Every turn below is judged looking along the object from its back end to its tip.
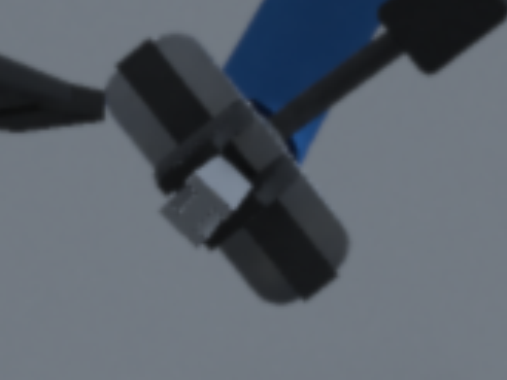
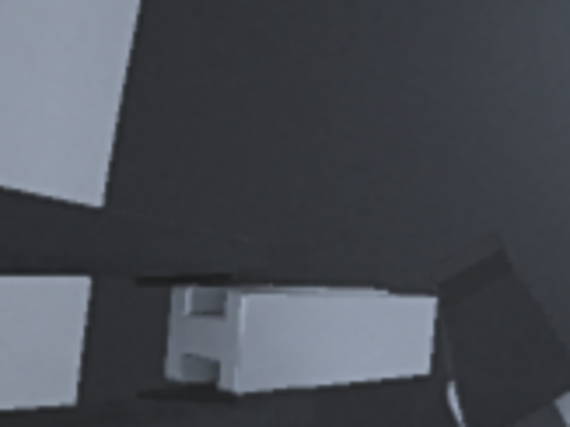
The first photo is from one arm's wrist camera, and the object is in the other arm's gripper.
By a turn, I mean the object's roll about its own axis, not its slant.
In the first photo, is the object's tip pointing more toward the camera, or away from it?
toward
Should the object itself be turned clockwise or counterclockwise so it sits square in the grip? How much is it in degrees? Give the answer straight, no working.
8° counterclockwise
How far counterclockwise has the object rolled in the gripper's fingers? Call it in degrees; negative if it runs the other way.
-8
